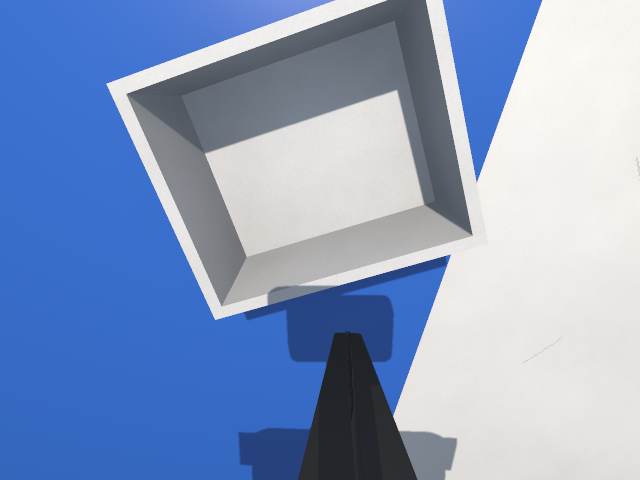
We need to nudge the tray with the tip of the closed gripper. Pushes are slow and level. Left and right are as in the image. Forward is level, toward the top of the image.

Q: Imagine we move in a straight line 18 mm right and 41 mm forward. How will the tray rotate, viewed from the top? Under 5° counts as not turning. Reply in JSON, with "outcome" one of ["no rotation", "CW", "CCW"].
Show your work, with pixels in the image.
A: The push goes from (347, 338) to (407, 230).
In the image, it goes mostly up.
The center of mass is at (312, 155). Projected to the push's height, it's at (309, 165).
The push's line passes right of the center of mass.
Pushing up, right of the center of mass, turns it counterclockwise.
Answer: {"outcome": "CCW"}
